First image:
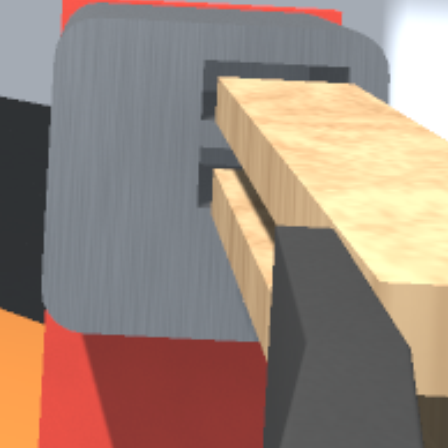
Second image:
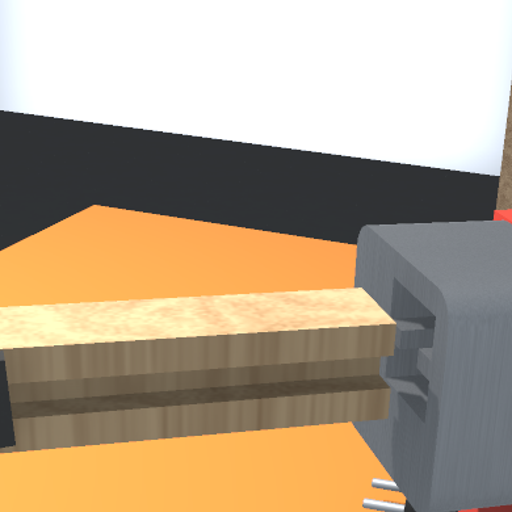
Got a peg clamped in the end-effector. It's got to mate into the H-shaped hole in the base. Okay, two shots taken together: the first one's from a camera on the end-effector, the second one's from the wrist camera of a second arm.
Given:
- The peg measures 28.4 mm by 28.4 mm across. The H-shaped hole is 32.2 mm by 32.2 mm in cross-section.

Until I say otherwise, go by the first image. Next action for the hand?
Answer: It's lined up and straight, so guide it straight in.
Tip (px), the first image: (282, 148)
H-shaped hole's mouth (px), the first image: (273, 137)
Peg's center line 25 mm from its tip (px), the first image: (308, 179)
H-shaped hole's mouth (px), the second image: (408, 348)
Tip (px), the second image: (374, 351)
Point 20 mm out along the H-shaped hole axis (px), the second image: (342, 353)
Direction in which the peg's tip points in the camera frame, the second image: [0.95, -0.08, 0.29]
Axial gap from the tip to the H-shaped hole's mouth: 10.4 mm
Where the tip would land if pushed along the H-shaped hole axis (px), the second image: (408, 349)
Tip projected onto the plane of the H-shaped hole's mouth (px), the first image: (273, 138)
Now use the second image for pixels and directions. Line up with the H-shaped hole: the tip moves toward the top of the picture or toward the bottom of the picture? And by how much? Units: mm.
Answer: 0.2 mm up
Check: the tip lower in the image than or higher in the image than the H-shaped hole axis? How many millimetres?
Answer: 0.2 mm lower
